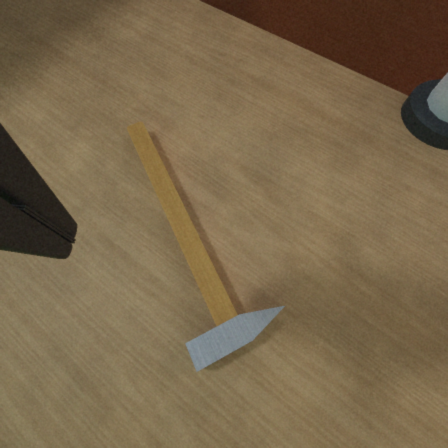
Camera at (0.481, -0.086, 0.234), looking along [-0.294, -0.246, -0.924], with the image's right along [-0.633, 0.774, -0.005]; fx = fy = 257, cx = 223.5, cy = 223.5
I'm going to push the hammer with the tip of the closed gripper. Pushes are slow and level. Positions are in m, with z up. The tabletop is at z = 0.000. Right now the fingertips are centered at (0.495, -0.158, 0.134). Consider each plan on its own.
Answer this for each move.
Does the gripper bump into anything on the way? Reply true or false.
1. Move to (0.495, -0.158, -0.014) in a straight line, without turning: true
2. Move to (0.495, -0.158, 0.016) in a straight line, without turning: false
